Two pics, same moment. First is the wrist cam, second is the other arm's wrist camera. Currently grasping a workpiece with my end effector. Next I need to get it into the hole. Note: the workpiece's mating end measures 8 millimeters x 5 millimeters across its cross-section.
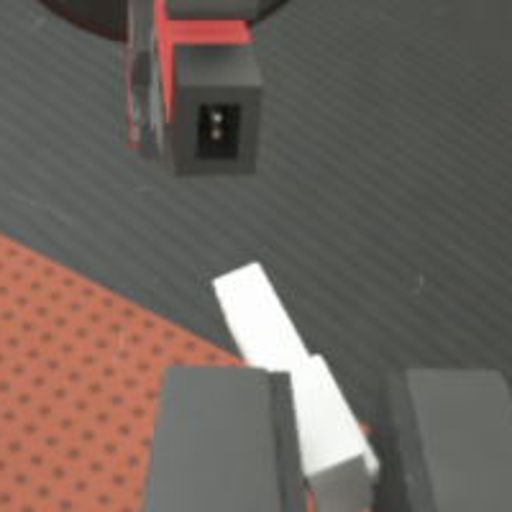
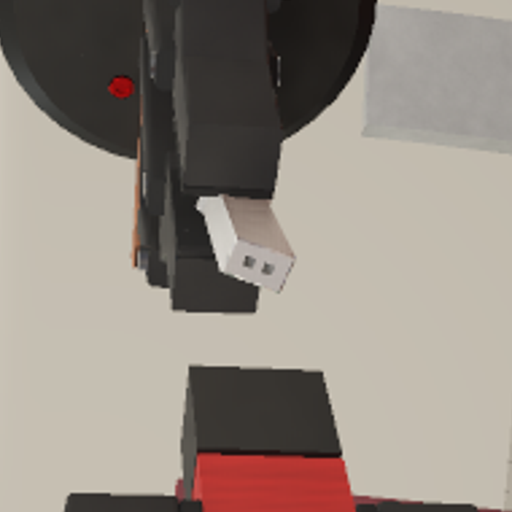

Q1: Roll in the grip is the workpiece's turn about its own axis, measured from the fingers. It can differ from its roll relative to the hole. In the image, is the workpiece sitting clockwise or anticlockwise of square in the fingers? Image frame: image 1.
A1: anticlockwise
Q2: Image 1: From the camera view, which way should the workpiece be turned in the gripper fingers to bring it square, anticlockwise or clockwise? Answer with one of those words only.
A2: clockwise
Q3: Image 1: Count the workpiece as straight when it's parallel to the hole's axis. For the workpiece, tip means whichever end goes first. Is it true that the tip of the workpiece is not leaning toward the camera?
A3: No
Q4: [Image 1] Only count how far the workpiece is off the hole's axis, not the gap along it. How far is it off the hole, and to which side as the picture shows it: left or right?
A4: 0.9 mm to the left
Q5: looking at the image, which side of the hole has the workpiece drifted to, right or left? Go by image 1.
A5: left
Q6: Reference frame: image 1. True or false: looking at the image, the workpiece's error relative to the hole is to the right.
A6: False
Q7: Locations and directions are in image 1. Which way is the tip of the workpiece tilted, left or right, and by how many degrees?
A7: Left, 12.0 degrees
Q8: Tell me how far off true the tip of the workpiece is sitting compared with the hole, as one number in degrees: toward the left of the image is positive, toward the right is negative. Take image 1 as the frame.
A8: 12.0°
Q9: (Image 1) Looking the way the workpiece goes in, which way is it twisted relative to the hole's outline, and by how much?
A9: Counterclockwise, 18.3°
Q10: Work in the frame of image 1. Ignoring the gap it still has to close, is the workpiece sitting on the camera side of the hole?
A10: No
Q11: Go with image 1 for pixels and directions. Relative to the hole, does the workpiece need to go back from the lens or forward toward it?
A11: Forward toward the lens, 3.9 mm.
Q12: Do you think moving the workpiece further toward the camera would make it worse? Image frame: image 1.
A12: No
